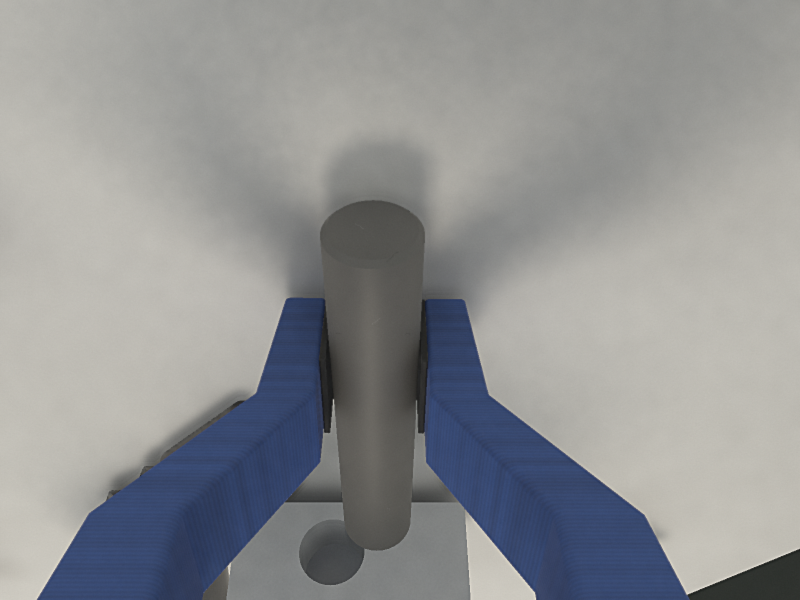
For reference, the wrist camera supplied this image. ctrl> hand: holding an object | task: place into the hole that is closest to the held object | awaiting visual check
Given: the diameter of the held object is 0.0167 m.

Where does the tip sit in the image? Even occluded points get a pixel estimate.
(377, 520)
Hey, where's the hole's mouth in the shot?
(331, 551)
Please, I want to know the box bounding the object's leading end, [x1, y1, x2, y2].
[348, 494, 406, 548]
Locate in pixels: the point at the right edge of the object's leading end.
(406, 517)
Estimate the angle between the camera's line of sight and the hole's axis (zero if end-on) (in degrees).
19
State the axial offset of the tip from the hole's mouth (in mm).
22.3
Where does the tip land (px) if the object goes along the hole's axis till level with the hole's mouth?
(378, 550)
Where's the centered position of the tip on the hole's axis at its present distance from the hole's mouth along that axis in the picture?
(326, 521)
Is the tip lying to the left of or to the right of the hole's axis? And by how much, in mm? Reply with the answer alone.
12.7 mm right
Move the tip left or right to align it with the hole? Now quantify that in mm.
12.7 mm left
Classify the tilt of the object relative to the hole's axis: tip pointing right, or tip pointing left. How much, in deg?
1° left
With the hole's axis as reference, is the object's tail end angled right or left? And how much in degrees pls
1° right
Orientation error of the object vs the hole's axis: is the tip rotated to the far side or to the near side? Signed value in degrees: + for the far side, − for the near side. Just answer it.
-7
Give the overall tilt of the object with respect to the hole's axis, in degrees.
7
